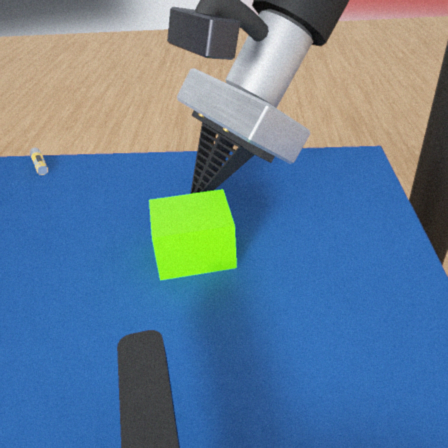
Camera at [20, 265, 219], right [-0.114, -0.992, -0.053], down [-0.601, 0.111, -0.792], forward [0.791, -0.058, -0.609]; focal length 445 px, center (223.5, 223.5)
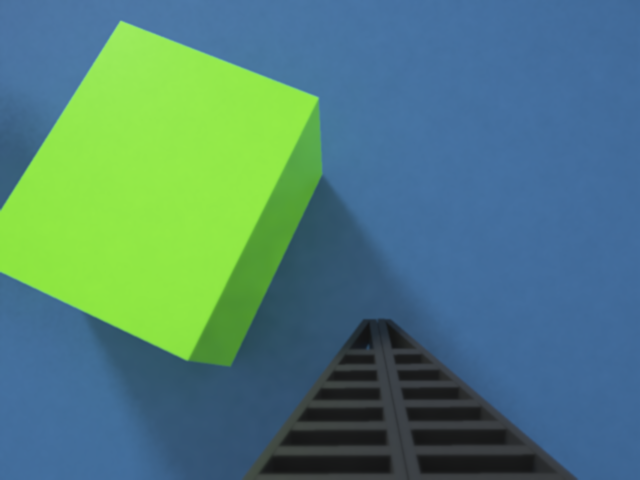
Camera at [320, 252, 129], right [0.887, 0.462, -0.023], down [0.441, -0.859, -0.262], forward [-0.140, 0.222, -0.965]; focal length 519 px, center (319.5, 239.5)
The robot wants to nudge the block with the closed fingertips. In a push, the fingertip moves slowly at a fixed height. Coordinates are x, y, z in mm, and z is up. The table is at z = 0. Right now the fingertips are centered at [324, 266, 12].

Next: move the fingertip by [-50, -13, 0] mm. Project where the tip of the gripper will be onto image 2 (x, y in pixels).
[156, 282]

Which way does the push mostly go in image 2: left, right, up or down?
left

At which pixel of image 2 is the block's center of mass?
[180, 207]

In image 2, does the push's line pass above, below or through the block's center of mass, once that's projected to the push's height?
Below it

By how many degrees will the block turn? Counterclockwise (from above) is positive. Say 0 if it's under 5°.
-36
